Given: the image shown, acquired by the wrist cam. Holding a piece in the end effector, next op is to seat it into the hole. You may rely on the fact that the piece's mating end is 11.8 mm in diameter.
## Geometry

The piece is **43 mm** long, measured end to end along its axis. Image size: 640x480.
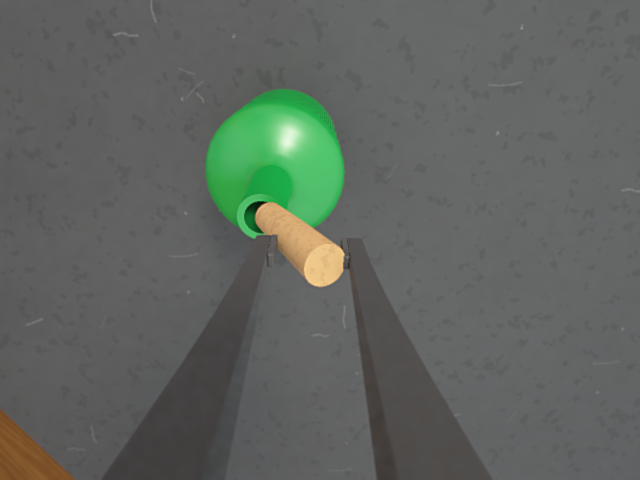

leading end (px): [269, 216]
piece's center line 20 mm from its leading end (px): [292, 236]
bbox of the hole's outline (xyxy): [243, 200, 278, 233]
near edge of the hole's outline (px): [265, 201]
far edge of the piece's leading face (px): [266, 230]
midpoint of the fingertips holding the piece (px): [309, 241]
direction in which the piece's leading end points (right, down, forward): [-0.44, -0.35, 0.82]
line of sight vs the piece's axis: 28°
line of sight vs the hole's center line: 21°
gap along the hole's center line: 3 mm
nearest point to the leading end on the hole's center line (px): [260, 220]
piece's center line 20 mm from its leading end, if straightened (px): [263, 238]
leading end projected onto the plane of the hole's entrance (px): [270, 213]

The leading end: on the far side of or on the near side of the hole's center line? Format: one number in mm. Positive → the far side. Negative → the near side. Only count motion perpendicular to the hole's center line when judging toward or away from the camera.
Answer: -2

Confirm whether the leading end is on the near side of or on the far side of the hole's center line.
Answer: near side

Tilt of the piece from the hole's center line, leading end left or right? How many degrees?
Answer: left, 24°

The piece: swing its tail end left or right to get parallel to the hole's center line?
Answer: left
